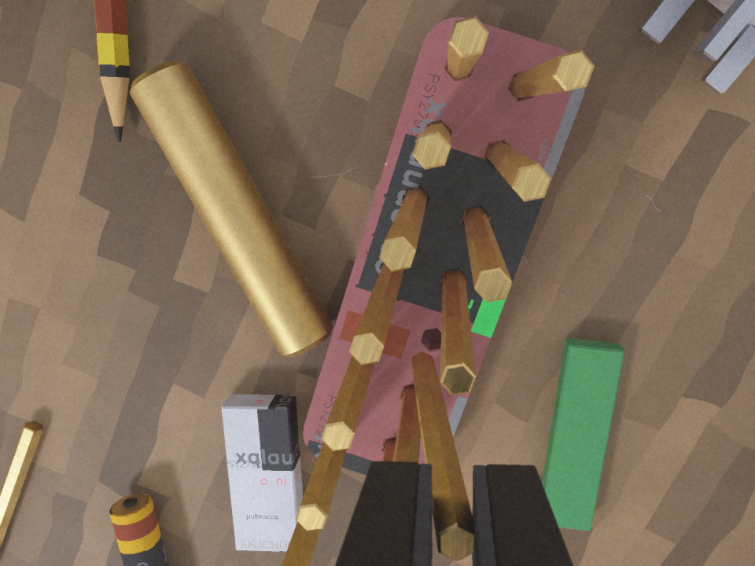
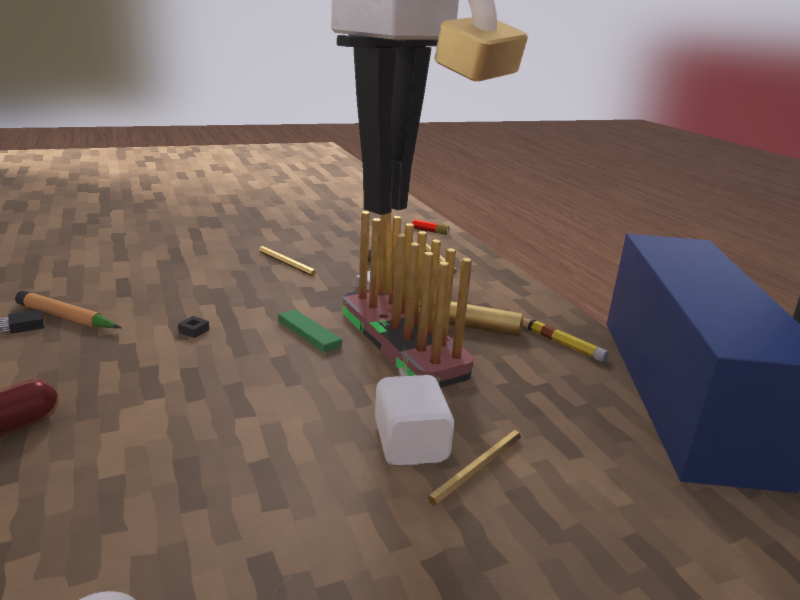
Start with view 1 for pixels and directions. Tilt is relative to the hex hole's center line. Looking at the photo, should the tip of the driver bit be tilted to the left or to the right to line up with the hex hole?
To the right.
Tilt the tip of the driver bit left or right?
Right
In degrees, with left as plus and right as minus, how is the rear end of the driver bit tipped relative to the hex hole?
-6°
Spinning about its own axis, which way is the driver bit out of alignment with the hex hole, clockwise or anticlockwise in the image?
It's out anticlockwise.
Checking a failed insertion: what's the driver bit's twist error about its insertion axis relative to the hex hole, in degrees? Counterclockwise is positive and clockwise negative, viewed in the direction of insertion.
19°
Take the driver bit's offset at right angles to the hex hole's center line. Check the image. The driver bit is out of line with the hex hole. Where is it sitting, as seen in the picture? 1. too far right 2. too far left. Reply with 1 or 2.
2
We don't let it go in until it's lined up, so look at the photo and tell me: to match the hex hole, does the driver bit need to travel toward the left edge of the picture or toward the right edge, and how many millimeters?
Toward the right edge, 2.6 mm
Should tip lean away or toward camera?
toward
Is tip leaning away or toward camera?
away
